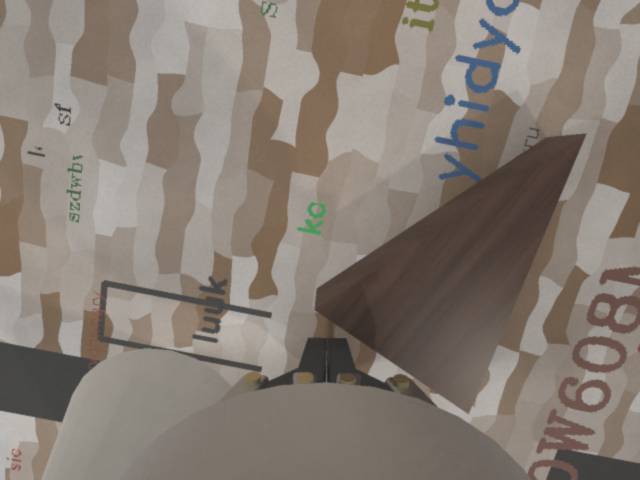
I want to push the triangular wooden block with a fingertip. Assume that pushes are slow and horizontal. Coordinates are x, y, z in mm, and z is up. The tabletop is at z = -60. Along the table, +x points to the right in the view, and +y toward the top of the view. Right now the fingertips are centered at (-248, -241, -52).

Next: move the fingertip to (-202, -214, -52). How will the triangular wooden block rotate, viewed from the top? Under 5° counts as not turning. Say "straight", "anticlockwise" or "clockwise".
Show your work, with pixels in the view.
The push goes from (326, 361) to (456, 293).
In the view, it goes mostly right.
The center of mass is at (442, 283).
The push's line passes below the center of mass.
Pushing right, below the center of mass, turns it counterclockwise.
Answer: anticlockwise

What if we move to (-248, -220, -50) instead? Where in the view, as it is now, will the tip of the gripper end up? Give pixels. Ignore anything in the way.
(327, 311)
